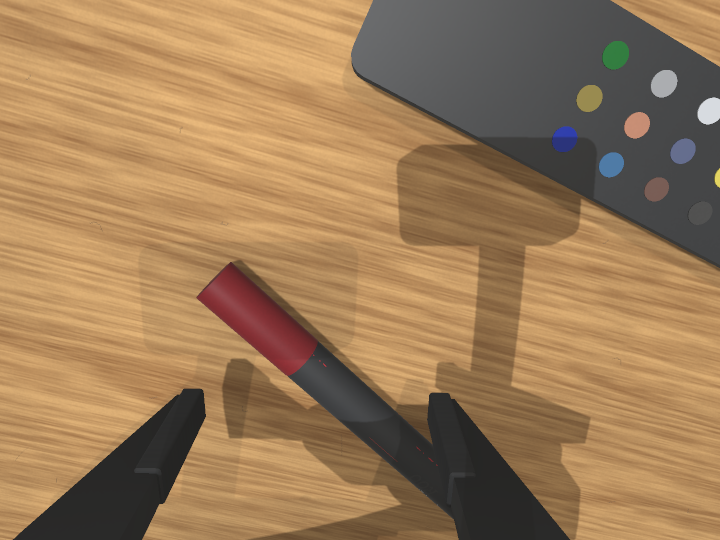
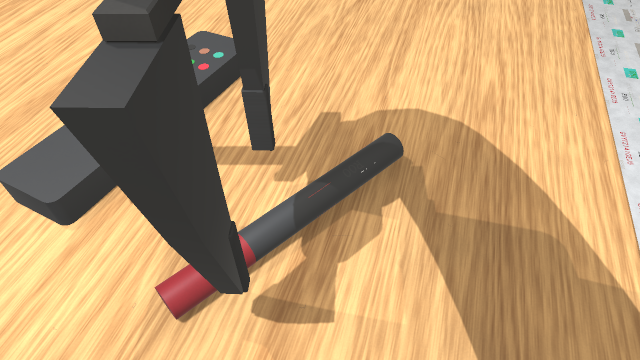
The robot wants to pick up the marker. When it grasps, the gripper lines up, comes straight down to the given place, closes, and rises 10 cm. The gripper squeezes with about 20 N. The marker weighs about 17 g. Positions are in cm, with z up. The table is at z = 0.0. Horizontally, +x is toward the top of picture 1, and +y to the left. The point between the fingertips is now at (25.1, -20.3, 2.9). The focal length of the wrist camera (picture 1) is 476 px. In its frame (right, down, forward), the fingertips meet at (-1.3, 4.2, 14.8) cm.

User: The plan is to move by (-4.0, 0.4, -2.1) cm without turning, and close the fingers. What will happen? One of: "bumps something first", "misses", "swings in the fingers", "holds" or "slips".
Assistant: bumps something first

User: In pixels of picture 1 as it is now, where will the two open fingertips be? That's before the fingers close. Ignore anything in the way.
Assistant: (223, 461) and (405, 463)
